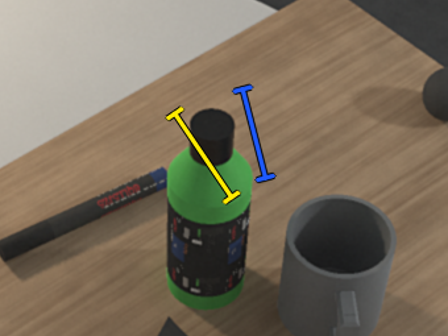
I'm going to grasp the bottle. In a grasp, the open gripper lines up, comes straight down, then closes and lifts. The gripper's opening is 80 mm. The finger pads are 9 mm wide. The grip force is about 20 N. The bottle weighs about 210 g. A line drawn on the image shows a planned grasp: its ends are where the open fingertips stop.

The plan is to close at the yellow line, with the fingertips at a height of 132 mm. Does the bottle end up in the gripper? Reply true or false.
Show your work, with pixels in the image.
Open fingertips: (174, 113) and (231, 197)
Way in: clear.
The fingers overlap it by 23 mm from their tips.
Width at the pads: 27 mm
Once gripped, the pads press on it about 5° from head-on.
Weight: about 210 g
Center of mass: (208, 219), 7 mm horizontally from the middle of where it's gripped
The pads can hold that.
Answer: true
